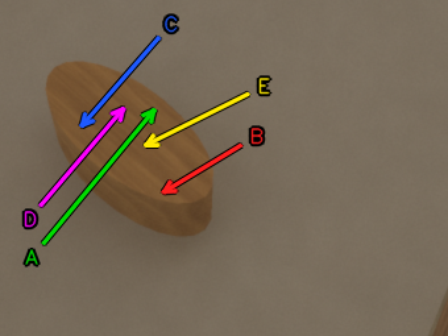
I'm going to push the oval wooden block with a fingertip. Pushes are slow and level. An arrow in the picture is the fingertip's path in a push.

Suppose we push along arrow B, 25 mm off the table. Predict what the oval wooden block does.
It slides, and turns clockwise by about 30° (seen from above).
